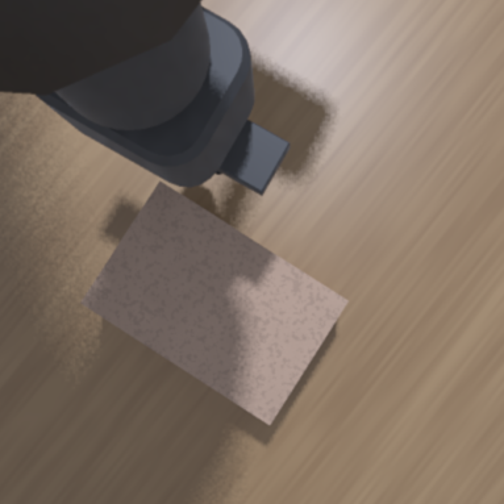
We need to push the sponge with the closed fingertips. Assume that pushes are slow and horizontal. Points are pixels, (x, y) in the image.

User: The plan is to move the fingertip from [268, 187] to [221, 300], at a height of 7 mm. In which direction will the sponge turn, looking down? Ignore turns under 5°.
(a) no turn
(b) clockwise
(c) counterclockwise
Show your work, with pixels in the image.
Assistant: In the image, it goes mostly down.
The center of mass is at [218, 301].
The push's line passes through the center of mass.
Pushing down, through the center of mass, slides it with almost no turn.
Answer: a
